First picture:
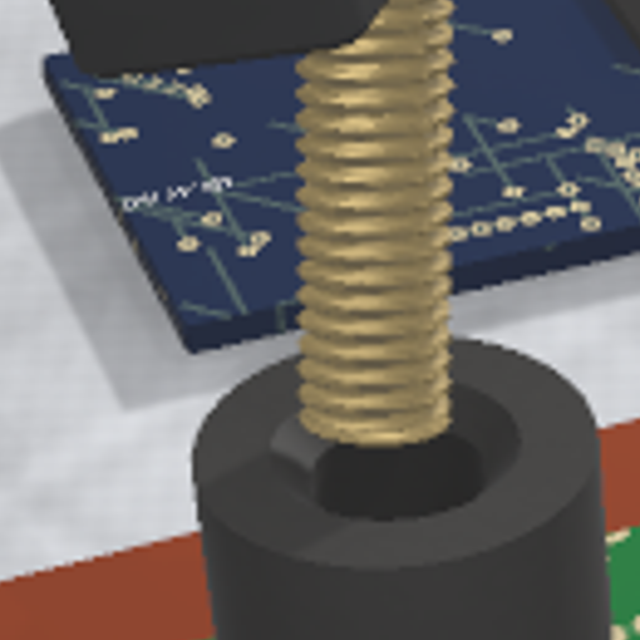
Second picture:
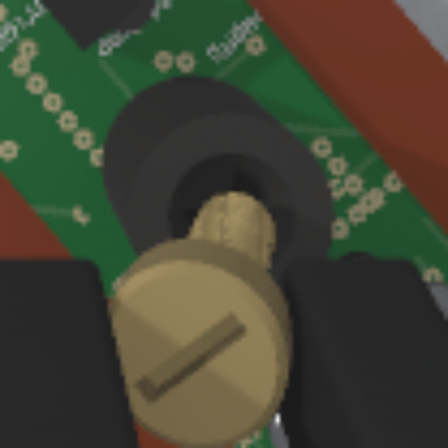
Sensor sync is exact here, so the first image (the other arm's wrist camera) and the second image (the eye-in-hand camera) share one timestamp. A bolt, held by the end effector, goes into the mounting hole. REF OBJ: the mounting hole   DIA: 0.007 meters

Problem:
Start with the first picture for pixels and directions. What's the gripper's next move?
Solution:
Swing the bolt's tail end 6° left and 17° to the near side, pivoting on its tip. Move the bolt 0.7 mm right. Then guide it straight in.
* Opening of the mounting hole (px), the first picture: [395, 447]
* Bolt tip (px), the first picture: [374, 424]
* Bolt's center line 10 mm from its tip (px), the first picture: [374, 166]
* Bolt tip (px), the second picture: [236, 229]
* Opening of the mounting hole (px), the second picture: [232, 216]
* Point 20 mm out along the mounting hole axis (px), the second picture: [298, 300]
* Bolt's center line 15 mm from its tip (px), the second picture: [213, 294]
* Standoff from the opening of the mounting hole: 1.0 mm
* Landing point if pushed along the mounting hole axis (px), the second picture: [233, 226]
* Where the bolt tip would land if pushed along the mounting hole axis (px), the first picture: [376, 445]
